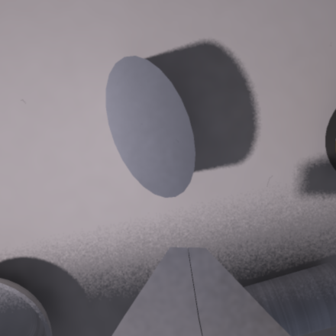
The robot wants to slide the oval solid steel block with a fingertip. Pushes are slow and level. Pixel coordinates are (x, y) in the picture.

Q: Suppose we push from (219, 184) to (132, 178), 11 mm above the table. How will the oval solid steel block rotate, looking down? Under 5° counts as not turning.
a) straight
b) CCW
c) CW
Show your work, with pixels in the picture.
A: In the picture, it goes mostly left.
The center of mass is at (152, 125).
The push's line passes below the center of mass.
Pushing left, below the center of mass, turns it clockwise.
Answer: c
